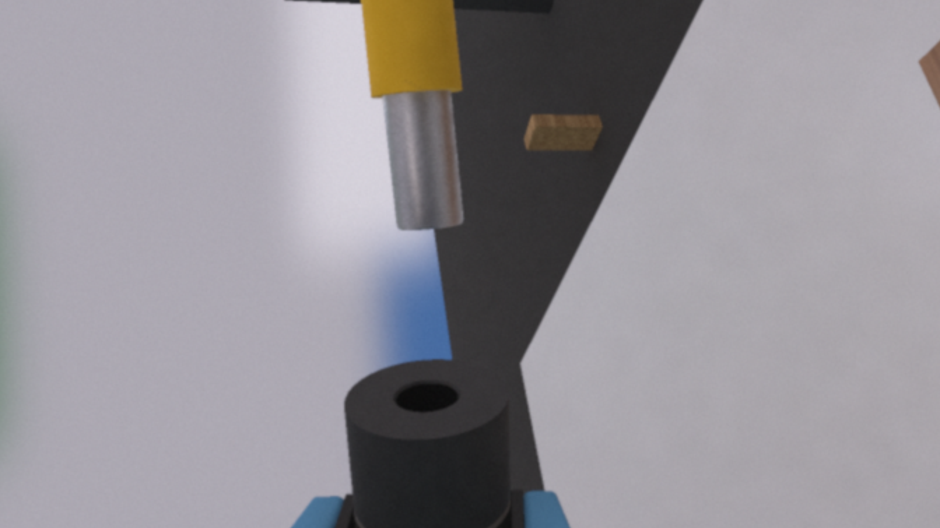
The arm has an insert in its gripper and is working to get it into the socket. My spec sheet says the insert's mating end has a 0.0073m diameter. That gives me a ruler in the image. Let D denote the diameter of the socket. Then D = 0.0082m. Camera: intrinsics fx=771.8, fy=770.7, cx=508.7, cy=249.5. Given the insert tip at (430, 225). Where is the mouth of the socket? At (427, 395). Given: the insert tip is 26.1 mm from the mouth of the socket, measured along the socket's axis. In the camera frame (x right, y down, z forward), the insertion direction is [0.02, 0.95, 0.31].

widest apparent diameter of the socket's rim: 62 px
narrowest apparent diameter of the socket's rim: 30 px
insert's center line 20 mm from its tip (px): (410, 38)
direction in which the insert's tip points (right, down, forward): [0.09, 0.98, 0.16]
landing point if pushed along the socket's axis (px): (441, 434)
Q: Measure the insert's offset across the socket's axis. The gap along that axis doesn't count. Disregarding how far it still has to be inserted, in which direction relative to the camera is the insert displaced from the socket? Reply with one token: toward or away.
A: toward
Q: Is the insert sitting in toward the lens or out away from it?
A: in
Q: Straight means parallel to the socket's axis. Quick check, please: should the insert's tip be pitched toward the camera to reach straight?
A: No
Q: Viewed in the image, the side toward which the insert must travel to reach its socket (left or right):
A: Left
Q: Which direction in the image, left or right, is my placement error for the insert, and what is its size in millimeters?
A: Right, 1.5 mm
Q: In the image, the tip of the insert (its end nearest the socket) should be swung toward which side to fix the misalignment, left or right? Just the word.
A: left
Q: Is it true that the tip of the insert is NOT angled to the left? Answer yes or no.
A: yes
